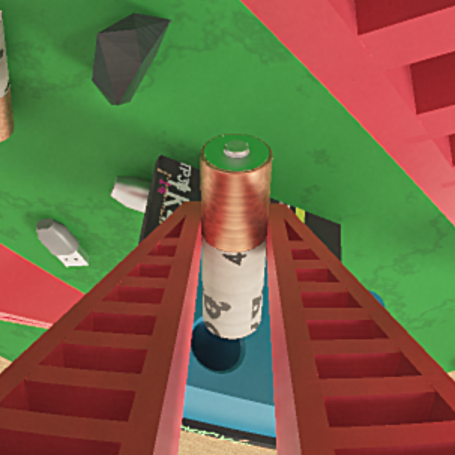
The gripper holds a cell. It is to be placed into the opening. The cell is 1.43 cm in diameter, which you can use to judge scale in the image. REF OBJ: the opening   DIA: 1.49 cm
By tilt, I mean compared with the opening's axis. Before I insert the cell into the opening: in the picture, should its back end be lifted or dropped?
Dropped
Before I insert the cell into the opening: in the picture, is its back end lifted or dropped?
Lifted
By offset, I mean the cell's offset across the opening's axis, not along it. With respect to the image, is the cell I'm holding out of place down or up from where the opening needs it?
up
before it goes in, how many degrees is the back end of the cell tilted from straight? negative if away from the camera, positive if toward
+8°
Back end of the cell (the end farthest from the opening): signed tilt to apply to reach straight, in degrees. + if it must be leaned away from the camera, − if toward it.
8°
